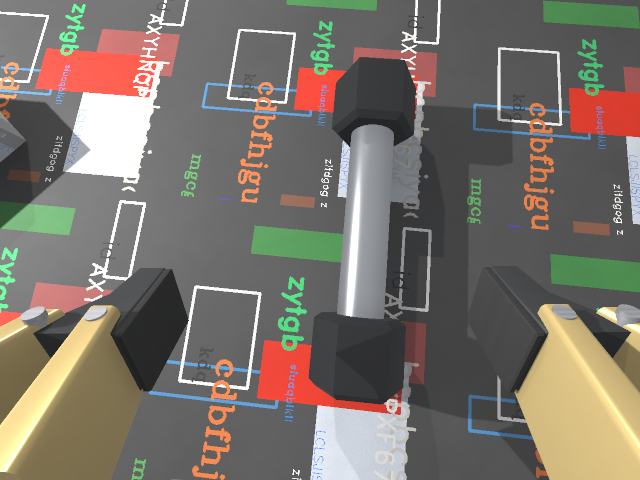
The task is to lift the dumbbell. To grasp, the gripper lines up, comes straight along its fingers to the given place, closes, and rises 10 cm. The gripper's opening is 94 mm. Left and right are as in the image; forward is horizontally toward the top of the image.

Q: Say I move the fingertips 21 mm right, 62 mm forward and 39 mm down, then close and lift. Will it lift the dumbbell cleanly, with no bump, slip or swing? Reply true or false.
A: false
